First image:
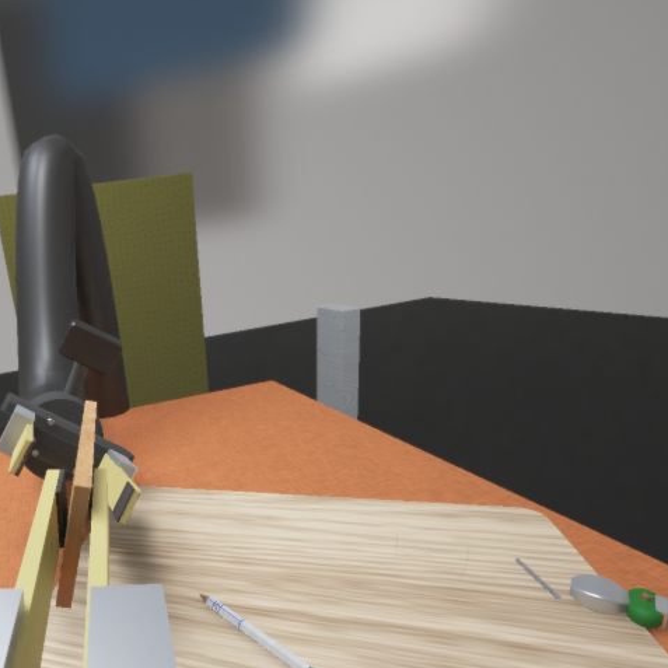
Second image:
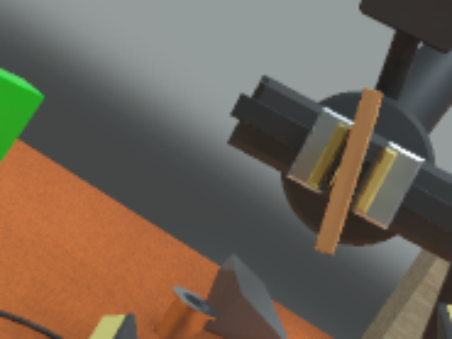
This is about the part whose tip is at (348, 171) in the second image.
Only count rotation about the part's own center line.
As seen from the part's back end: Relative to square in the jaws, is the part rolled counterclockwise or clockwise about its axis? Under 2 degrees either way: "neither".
Clockwise
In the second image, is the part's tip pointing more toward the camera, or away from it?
Toward
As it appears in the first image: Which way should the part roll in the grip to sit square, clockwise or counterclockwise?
Counterclockwise
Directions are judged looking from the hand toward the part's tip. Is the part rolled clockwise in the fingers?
Yes
